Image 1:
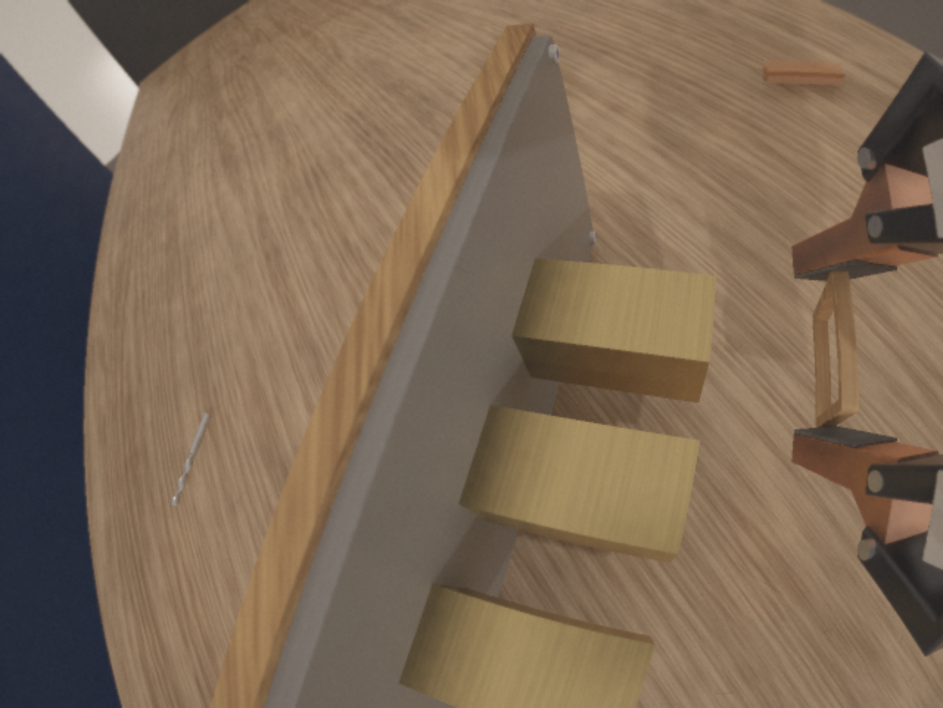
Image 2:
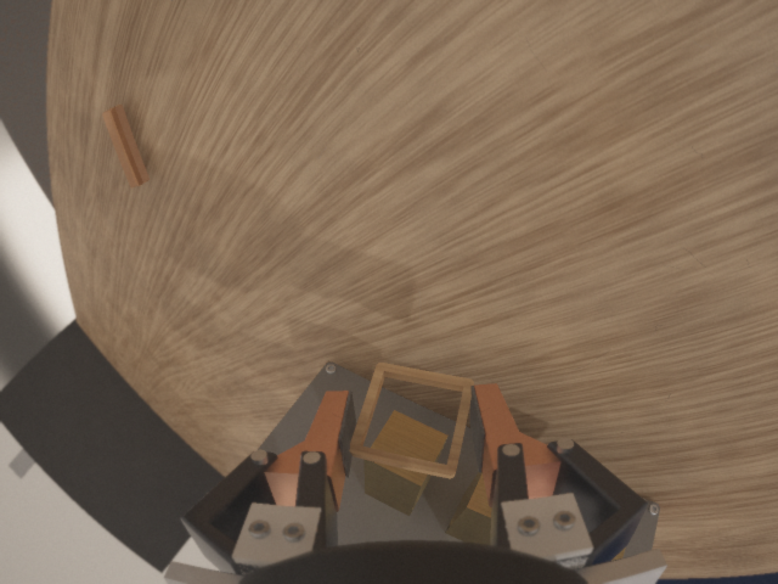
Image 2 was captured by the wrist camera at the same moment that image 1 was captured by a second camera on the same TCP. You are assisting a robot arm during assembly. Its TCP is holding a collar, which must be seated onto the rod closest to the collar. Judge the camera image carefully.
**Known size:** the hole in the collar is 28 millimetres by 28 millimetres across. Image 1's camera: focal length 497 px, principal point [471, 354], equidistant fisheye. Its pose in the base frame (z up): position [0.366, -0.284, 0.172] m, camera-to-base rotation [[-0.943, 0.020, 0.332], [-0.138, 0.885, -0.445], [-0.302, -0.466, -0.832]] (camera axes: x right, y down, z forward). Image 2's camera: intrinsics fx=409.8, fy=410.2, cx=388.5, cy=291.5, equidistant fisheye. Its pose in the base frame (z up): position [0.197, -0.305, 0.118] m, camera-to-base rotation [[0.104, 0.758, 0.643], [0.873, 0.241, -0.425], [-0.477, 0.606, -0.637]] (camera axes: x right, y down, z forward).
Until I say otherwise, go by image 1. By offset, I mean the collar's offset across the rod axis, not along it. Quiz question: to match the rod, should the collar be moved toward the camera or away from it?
Away from it

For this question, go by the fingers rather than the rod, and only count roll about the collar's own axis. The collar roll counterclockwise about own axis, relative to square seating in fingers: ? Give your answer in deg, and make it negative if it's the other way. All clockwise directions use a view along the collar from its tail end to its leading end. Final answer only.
-15

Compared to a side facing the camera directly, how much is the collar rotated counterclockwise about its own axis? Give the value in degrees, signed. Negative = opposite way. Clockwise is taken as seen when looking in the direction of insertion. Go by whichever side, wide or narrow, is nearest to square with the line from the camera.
-15

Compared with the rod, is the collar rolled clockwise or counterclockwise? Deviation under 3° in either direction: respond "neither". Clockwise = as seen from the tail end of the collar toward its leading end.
Counterclockwise

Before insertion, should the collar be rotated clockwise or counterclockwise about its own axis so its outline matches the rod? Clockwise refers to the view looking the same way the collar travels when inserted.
Clockwise

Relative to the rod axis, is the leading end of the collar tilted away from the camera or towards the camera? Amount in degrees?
Away, 5°

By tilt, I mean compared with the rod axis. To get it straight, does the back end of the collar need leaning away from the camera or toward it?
Away from the camera

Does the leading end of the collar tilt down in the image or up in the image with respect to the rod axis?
Down
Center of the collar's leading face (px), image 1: [825, 355]
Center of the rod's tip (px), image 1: [708, 341]
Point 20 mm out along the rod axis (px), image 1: [777, 351]
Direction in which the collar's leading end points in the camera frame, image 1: [-0.87, 0.00, 0.49]
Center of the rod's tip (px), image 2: [407, 446]
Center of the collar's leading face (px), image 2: [414, 420]
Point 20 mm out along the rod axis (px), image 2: [411, 425]
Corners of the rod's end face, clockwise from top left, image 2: [394, 409], [448, 435], [421, 486], [364, 457]
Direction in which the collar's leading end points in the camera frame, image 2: [0.09, 0.64, 0.77]
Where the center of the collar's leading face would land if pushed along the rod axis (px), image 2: [405, 457]
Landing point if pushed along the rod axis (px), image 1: [709, 339]
